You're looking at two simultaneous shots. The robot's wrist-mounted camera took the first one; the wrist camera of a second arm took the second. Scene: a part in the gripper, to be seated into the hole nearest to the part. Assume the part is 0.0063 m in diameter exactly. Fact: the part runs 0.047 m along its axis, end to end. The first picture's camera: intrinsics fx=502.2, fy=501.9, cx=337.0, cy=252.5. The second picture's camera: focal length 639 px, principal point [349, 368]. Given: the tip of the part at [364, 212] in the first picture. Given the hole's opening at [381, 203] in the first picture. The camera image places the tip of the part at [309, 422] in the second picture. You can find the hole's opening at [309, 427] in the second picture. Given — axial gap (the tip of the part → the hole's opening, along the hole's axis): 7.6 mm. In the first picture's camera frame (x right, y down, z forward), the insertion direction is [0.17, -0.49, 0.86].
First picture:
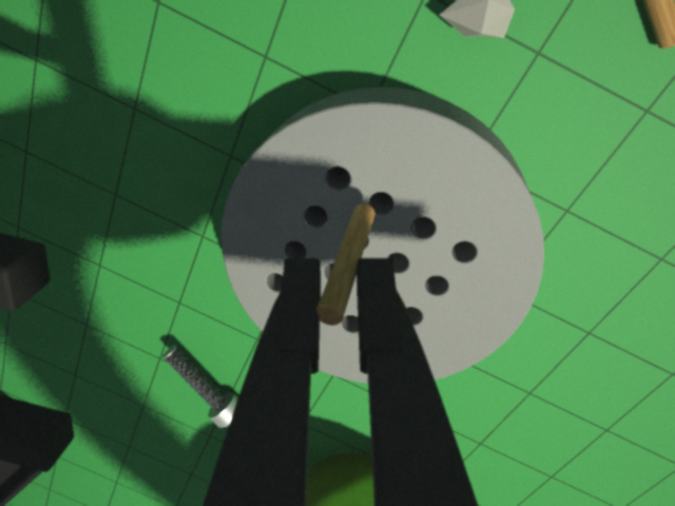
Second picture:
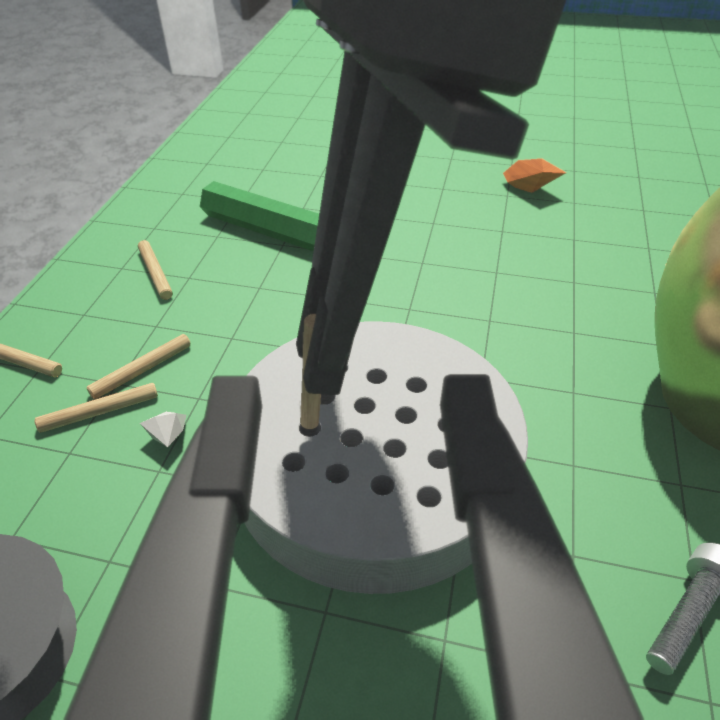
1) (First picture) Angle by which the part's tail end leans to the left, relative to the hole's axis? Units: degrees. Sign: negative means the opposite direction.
+1
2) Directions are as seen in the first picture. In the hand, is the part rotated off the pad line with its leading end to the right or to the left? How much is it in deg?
right, 12 degrees
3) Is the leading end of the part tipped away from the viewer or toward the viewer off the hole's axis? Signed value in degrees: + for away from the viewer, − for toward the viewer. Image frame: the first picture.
-6
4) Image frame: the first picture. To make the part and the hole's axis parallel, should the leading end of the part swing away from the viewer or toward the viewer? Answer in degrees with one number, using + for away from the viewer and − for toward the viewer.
+6
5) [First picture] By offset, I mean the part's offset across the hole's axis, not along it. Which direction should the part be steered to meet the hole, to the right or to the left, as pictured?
It should be steered to the right.
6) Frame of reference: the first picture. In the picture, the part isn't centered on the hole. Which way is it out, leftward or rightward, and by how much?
Leftward, 4.2 mm
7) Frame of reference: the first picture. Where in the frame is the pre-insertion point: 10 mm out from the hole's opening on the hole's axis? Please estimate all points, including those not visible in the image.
[377, 217]
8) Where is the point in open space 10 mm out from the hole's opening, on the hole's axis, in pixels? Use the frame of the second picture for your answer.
[307, 408]
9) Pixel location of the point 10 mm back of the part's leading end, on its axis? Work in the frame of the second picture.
[310, 403]
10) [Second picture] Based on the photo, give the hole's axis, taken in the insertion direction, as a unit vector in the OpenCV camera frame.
[0.02, 0.70, 0.71]
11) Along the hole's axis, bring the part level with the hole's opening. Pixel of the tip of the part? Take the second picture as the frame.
[310, 436]
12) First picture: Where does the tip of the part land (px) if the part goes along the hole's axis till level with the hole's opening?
[367, 202]
